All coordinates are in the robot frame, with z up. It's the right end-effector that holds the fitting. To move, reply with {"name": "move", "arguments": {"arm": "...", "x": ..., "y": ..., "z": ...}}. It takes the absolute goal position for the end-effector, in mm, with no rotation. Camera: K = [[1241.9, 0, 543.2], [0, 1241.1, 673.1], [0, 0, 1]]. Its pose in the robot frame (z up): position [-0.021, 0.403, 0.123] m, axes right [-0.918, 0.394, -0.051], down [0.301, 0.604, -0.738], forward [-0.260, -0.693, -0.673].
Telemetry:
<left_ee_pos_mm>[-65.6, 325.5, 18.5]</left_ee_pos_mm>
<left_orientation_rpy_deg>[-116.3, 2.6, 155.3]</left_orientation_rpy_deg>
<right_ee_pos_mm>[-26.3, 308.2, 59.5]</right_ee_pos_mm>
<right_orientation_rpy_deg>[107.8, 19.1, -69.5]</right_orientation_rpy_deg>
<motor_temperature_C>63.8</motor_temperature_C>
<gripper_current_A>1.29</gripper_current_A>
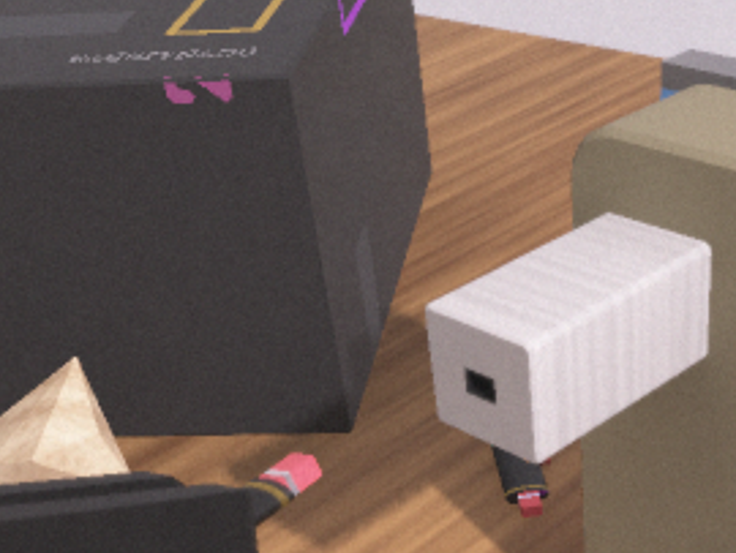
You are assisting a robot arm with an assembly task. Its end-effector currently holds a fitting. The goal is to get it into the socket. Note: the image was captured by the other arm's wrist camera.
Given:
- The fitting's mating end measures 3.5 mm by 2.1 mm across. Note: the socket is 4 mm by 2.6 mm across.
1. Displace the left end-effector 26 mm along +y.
{"name": "move", "arguments": {"arm": "left", "x": -65.6, "y": 351.5, "z": 18.5}}
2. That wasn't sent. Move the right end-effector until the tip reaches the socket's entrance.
{"name": "move", "arguments": {"arm": "right", "x": -46.6, "y": 299.8, "z": 57.9}}
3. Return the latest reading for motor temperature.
63.8 C
